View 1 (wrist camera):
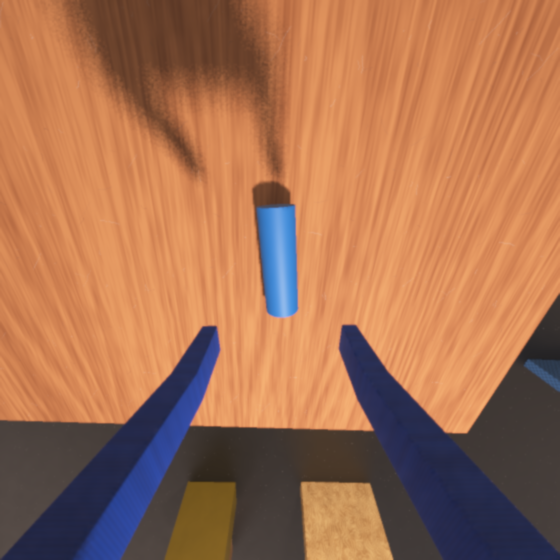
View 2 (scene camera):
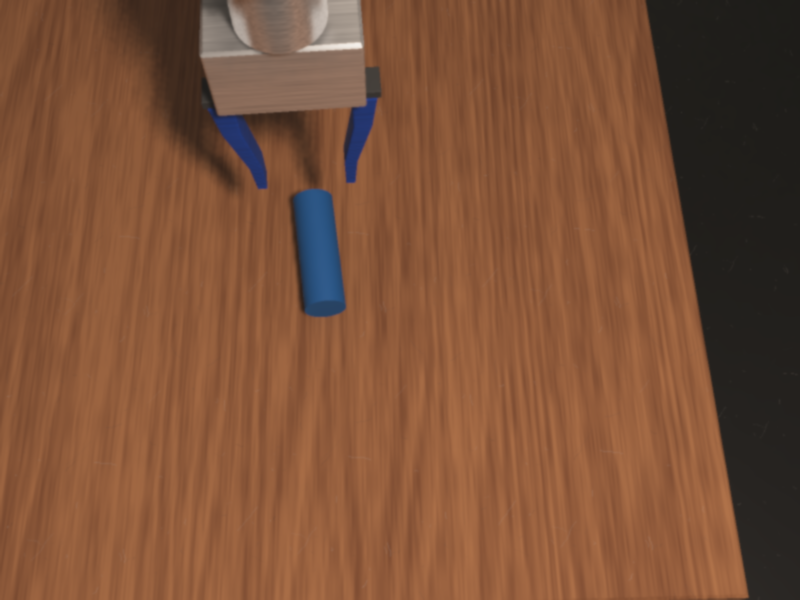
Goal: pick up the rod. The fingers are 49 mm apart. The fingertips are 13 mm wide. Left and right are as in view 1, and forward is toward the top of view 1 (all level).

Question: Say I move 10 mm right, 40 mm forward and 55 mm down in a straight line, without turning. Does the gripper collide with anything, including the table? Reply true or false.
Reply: false
